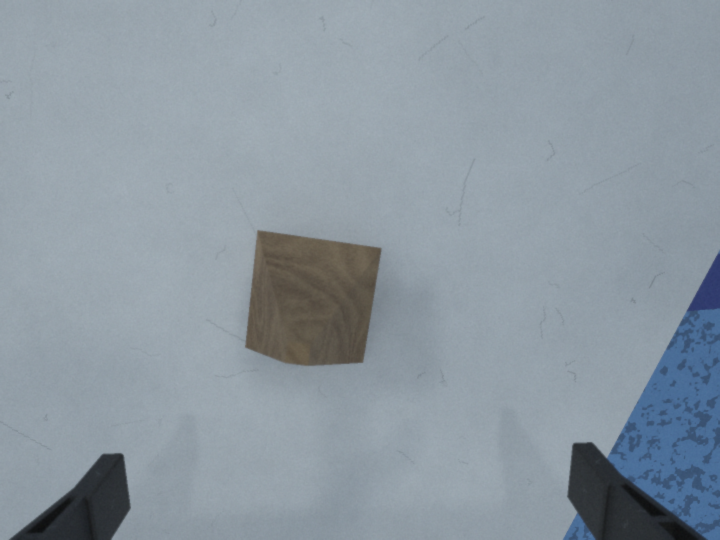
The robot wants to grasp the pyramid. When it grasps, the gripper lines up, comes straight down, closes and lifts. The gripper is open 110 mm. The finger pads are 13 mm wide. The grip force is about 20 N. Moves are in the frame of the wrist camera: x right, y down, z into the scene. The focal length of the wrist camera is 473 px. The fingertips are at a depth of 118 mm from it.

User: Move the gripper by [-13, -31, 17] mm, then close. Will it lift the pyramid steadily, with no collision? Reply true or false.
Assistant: true

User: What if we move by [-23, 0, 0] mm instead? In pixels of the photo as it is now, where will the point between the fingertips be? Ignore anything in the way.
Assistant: [259, 476]

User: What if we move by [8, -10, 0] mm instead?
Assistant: [382, 435]

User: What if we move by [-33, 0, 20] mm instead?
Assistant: [237, 446]

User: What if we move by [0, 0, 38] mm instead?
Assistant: [353, 425]

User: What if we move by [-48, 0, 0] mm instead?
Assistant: [160, 475]

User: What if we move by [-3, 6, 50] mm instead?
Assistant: [346, 431]

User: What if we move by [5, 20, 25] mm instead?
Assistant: [370, 504]
